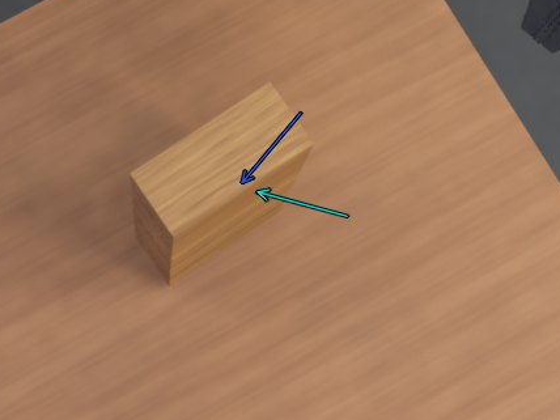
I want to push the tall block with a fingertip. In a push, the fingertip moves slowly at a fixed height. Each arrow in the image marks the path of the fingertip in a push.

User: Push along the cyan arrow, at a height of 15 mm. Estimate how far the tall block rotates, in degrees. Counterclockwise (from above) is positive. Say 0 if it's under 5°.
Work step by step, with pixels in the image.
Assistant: The push goes from (347, 216) to (257, 192).
In the image, it goes mostly left.
The center of mass is at (213, 196). Projected to the push's height, it's at (208, 219).
The push's line passes above the center of mass.
Pushing left, above the center of mass, turns it counterclockwise.
Answer: 15
